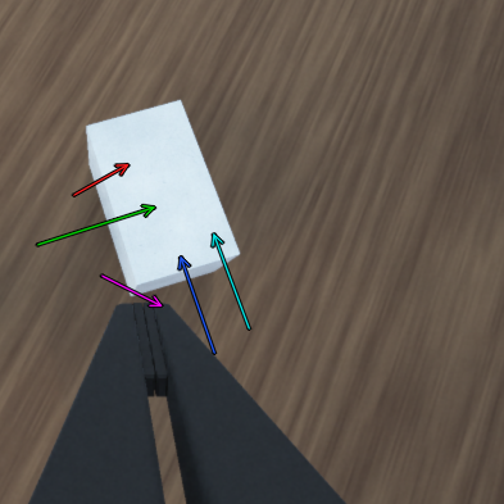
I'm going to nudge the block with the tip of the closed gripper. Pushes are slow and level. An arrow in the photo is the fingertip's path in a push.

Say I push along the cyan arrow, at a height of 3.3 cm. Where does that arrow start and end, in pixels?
From (249, 328) to (213, 234)

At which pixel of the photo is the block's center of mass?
(154, 203)

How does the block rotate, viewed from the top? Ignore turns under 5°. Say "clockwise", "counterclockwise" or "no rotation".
counterclockwise
